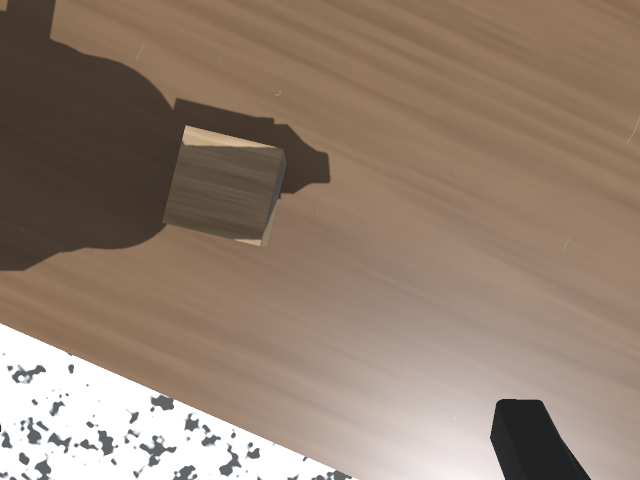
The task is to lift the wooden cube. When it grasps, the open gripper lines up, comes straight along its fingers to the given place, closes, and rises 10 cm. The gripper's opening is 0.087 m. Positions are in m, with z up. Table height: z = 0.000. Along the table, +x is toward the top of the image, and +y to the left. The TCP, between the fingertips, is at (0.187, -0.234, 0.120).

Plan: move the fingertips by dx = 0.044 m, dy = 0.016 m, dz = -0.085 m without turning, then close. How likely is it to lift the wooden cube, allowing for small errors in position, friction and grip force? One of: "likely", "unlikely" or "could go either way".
could go either way

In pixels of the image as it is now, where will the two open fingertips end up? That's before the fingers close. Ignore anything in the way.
(83, 198) and (362, 205)

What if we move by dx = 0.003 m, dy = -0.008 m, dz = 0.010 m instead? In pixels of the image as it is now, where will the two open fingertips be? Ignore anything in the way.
(17, 408) and (558, 418)

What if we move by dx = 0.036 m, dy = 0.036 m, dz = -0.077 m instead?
(4, 222) and (296, 229)

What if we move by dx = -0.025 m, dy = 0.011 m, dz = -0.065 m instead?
(73, 439) and (384, 444)

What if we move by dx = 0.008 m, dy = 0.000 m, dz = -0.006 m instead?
(15, 358) and (482, 367)

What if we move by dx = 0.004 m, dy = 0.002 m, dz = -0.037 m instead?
(70, 351) and (439, 358)
